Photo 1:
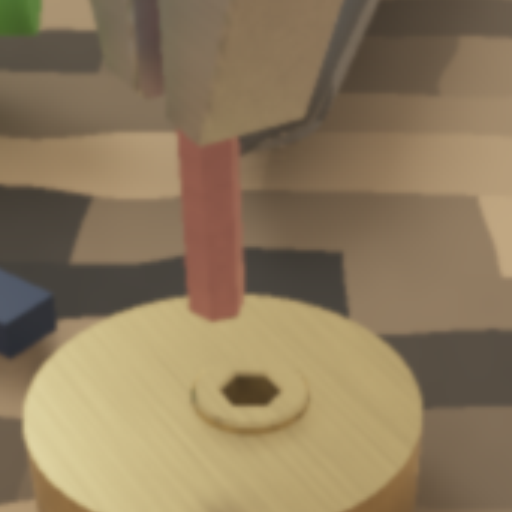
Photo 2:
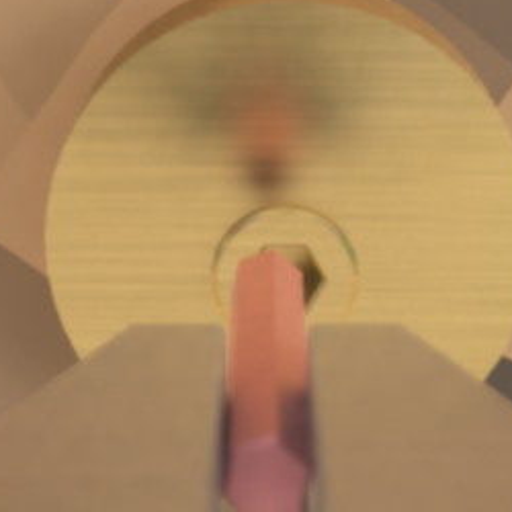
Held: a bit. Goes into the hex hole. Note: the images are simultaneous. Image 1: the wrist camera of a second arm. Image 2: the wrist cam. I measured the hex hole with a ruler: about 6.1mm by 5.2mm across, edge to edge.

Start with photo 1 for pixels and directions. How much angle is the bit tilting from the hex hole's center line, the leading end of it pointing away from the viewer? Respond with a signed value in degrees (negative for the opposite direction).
0
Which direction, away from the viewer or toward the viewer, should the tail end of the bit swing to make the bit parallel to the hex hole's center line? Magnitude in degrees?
0 degrees
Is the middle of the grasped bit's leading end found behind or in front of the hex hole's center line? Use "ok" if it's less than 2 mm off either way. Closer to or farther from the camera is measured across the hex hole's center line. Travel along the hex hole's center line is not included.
In front
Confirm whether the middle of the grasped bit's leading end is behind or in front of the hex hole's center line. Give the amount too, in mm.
3.3 mm in front
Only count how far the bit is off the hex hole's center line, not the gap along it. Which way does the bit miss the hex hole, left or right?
left
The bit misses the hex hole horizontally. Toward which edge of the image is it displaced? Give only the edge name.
left
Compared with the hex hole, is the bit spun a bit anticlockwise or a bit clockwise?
anticlockwise
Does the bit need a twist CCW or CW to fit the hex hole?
It needs an 18° twist CW.
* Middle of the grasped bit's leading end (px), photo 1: (217, 308)
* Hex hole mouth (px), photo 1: (250, 388)
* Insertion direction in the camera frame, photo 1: [-0.02, 0.71, 0.70]
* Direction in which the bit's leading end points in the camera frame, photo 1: [-0.01, 0.71, 0.71]
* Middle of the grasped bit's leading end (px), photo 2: (266, 281)
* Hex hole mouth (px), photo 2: (285, 280)
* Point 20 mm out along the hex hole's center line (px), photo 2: (288, 387)
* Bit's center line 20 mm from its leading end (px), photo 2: (266, 398)
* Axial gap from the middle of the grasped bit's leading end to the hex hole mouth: 11.4 mm
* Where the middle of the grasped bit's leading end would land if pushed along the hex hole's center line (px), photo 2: (266, 230)
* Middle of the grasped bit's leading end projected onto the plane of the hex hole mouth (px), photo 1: (221, 409)
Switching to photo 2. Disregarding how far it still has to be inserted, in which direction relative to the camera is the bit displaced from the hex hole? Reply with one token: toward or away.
toward
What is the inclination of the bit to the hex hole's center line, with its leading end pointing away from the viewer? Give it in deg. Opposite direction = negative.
+1
